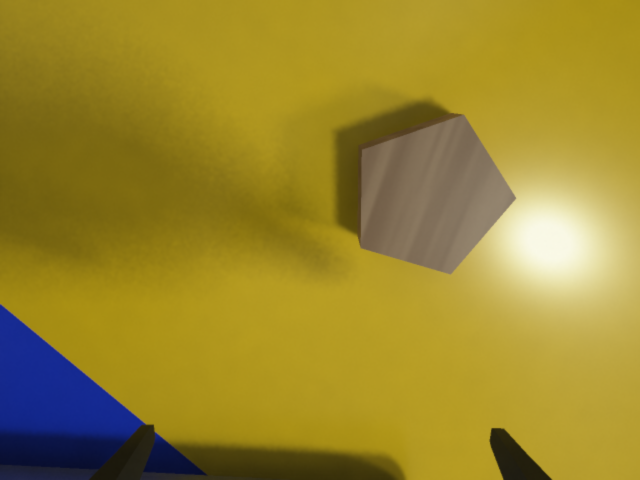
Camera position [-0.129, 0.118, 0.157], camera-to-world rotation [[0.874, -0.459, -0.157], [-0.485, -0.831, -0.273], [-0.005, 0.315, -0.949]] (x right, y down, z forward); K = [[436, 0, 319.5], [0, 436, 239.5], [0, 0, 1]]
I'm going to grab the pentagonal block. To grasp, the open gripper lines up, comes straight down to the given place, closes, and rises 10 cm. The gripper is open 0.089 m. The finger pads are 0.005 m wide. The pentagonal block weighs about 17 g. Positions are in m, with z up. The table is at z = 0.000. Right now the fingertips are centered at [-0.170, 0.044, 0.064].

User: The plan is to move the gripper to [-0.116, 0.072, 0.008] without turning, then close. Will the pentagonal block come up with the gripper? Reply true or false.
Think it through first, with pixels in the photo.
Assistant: Open fingertips: [293, 198] and [548, 201]
Their height above the table: 0.008 m
Way in: clear.
The fingers overlap it by 0.006 m from their tips.
Width at the pads: 0.051 m
Once gripped, the pads press on it head-on.
Weight: about 17 g
Center of mass: [425, 195], 0.002 m horizontally from the middle of where it's gripped
The pads can hold that.
Answer: true

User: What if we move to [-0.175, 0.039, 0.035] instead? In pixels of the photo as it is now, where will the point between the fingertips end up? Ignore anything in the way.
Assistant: [317, 383]

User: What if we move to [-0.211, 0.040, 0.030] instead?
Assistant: [227, 415]

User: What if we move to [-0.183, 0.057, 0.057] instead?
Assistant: [258, 400]

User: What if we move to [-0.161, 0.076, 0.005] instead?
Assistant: [301, 244]

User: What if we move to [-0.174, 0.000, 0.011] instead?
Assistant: [367, 418]

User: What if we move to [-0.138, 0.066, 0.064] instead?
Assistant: [397, 316]

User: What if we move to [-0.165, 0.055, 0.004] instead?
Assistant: [322, 294]
